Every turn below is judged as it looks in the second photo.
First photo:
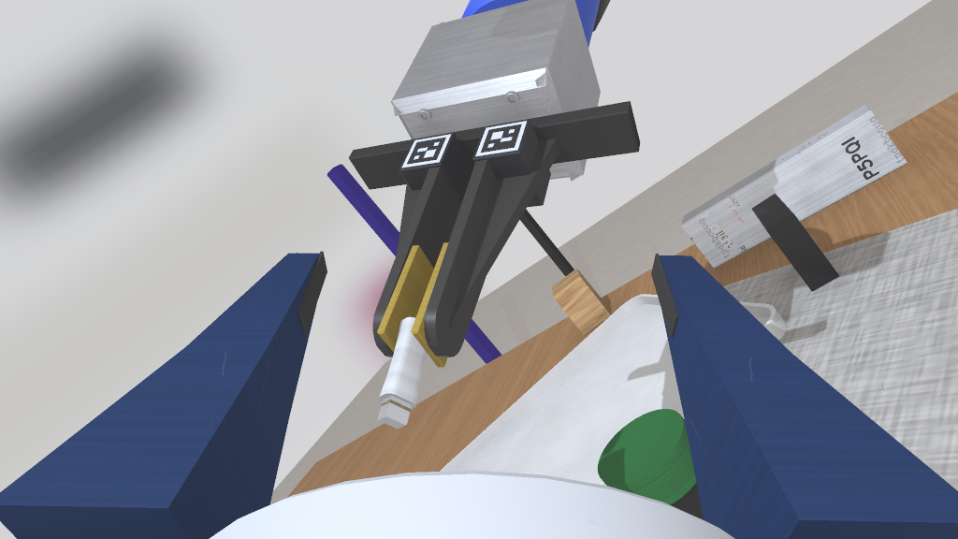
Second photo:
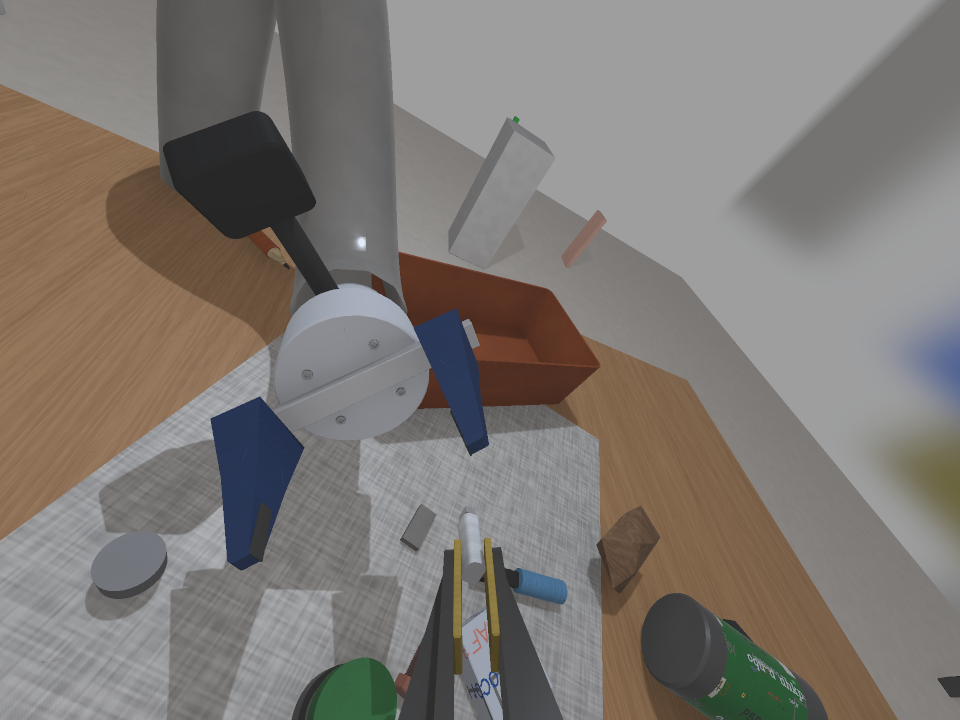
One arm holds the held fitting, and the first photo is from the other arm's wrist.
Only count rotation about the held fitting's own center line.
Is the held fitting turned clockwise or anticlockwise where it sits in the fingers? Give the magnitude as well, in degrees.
Clockwise, 29.0°
